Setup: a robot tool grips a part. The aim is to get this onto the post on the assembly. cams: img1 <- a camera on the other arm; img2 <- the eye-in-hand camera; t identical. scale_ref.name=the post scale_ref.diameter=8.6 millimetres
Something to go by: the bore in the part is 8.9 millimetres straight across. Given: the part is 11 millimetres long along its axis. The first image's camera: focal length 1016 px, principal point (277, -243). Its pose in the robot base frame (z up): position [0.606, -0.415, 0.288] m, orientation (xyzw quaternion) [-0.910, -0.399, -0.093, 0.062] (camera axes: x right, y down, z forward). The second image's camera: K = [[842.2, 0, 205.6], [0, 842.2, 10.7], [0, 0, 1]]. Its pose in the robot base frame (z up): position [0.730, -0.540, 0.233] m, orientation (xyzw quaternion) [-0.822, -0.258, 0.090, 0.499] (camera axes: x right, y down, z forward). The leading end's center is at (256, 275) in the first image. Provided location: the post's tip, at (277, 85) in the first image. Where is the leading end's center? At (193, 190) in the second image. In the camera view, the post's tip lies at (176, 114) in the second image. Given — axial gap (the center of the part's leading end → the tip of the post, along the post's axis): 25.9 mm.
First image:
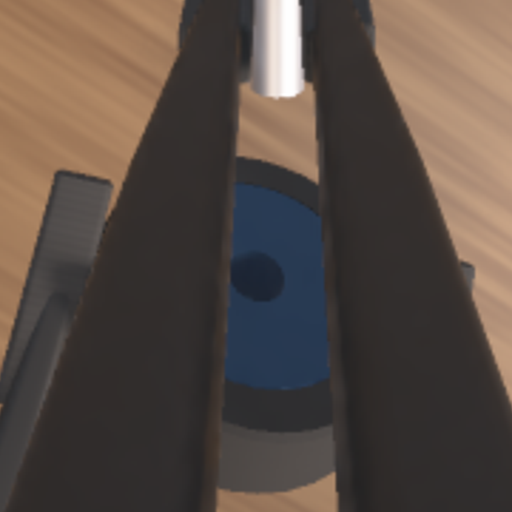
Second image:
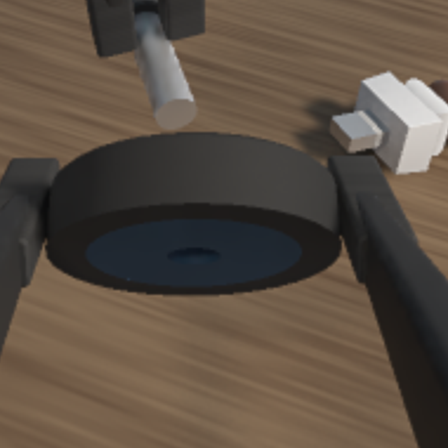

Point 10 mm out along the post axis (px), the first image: (277, 147)
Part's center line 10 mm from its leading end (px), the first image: (238, 321)
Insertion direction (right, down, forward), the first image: [0.00, -1.00, -0.09]
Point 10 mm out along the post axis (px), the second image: (189, 150)
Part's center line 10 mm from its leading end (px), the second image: (193, 248)
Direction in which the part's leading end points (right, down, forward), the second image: [-0.01, -0.83, 0.55]
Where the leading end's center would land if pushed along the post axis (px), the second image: (157, 89)
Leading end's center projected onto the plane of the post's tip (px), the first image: (255, 108)

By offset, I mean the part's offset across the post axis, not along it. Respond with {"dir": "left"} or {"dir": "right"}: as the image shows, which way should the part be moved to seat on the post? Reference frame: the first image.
{"dir": "right"}

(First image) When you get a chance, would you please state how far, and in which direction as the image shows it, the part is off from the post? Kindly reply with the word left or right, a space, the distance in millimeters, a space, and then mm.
left 3.2 mm

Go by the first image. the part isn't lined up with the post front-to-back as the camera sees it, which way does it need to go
back, away from the camera

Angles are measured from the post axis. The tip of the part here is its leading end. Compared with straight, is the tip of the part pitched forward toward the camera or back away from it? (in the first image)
The tip is pitched forward toward the camera.

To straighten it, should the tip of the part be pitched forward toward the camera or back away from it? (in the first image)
The tip should be pitched back away from the camera.

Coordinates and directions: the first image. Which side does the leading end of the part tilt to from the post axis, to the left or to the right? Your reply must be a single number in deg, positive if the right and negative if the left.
16

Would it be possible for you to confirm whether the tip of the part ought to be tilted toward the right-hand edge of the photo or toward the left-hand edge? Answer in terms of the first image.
It ought to be tilted toward the left-hand edge.
